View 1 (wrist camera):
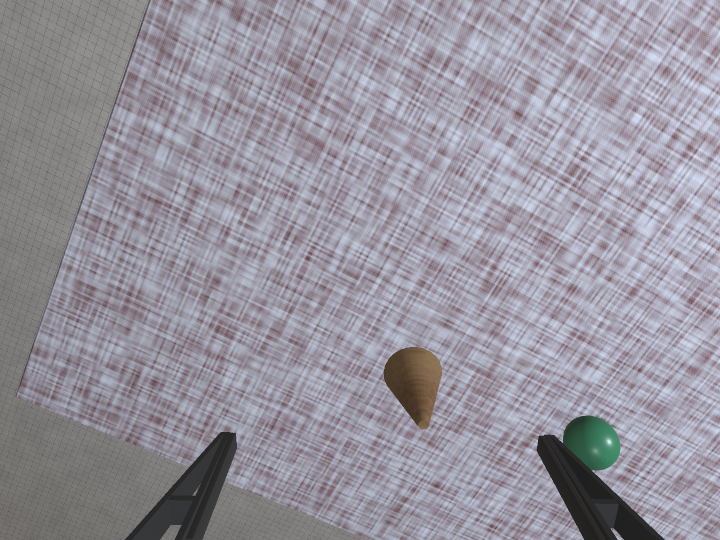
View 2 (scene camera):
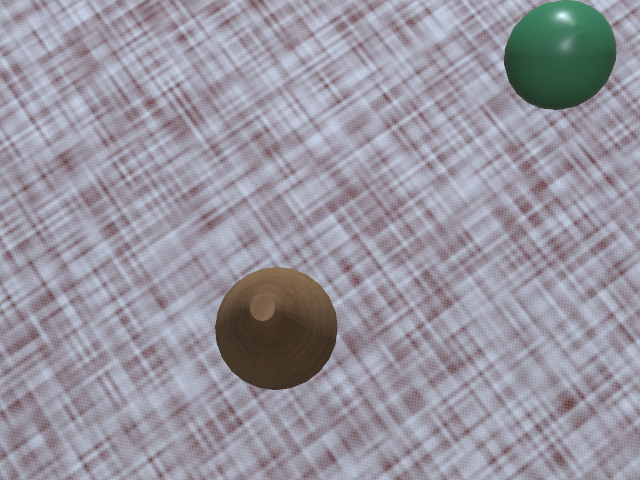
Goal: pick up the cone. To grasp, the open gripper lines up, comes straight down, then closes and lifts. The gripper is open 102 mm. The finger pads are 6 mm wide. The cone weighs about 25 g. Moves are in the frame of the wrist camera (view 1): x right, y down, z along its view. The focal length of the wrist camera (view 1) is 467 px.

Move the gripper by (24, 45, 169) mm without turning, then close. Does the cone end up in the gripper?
No.

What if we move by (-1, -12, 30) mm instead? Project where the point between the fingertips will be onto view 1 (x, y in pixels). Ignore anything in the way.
(381, 383)

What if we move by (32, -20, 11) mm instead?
(472, 376)

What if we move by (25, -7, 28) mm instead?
(444, 398)

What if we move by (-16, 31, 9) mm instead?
(341, 520)
